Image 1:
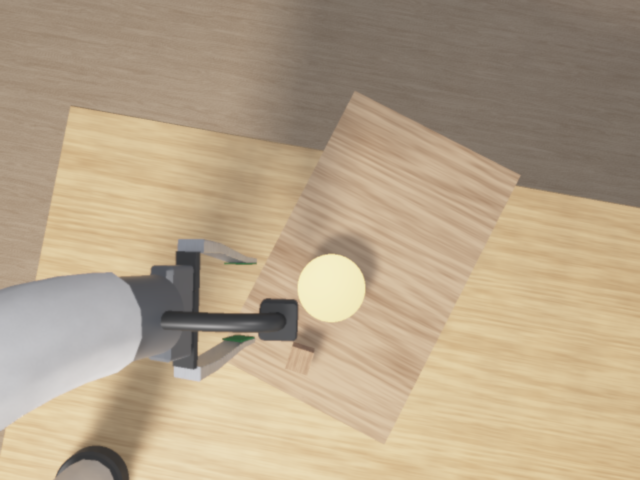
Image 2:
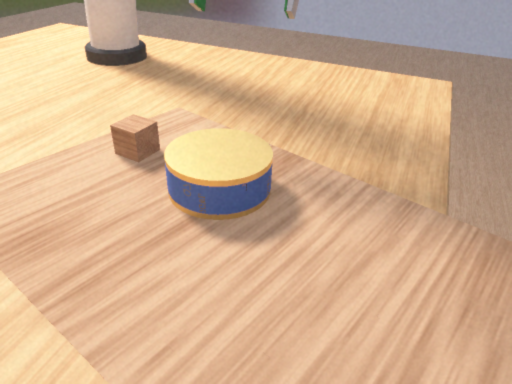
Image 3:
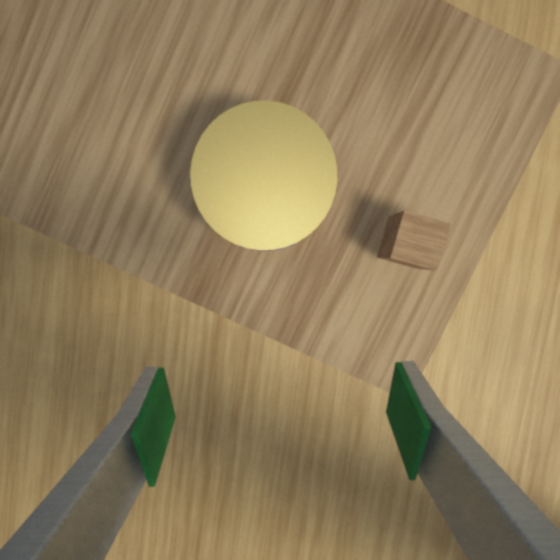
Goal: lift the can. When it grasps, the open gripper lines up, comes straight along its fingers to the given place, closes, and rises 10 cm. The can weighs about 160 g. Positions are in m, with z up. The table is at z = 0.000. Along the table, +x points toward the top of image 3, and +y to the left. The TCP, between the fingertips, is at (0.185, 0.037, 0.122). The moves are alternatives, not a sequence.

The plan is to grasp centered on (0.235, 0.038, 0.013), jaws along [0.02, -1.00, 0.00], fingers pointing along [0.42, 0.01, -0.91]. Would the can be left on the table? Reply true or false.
true

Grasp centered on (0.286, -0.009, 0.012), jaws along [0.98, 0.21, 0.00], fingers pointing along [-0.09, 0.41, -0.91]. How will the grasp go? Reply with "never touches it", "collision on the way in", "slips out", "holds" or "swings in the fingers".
collision on the way in

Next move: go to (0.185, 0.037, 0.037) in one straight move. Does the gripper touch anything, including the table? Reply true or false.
false

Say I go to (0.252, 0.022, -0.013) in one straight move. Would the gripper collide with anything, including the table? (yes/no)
yes

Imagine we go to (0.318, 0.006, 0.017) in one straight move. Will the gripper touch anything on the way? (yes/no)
yes

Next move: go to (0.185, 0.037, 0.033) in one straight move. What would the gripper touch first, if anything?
Nothing

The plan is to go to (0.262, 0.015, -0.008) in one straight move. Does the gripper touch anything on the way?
Yes.
